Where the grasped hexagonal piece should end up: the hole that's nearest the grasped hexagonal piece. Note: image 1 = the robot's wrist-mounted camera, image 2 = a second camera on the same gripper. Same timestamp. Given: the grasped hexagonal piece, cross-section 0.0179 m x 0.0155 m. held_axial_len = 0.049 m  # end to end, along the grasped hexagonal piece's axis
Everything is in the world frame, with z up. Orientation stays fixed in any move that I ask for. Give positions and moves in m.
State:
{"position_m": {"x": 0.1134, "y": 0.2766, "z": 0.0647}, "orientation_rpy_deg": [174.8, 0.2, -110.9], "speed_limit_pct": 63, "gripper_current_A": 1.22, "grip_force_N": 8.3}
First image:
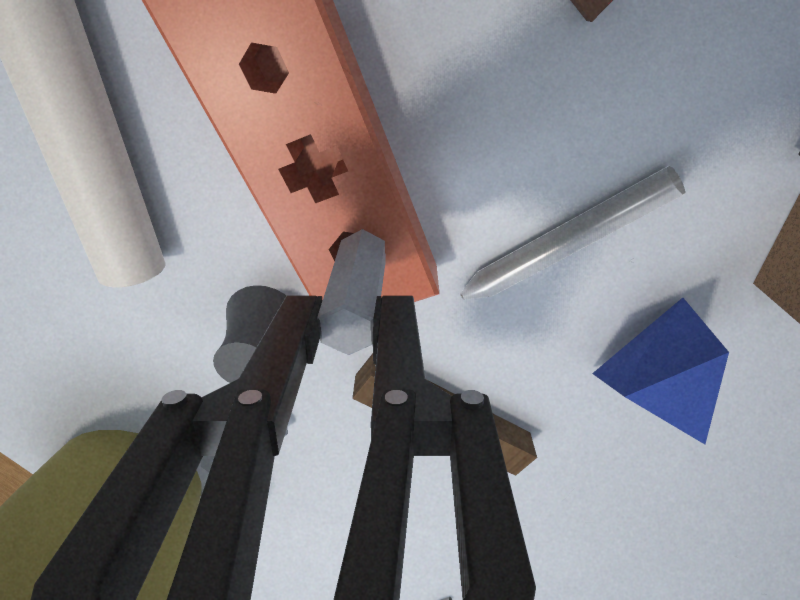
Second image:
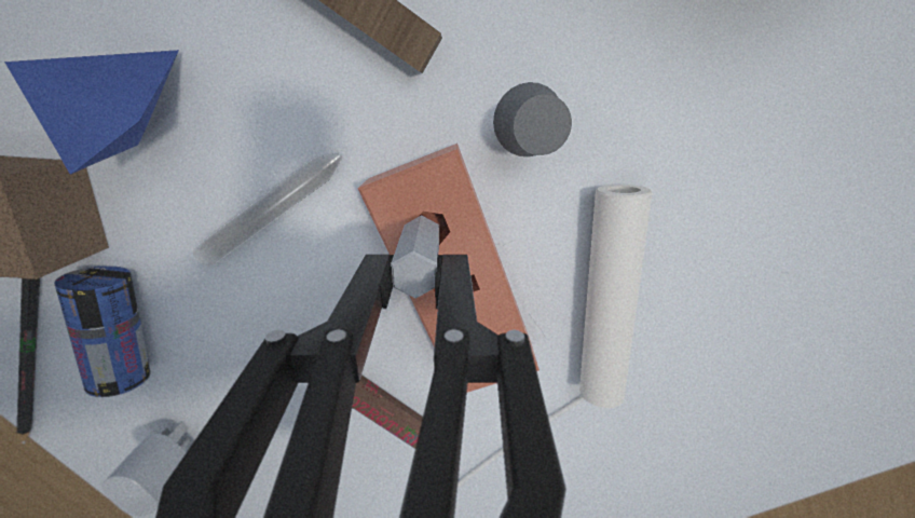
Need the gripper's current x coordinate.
0.1134

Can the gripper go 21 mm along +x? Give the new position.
{"x": 0.1344, "y": 0.2766, "z": 0.0647}

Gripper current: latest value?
1.22 A
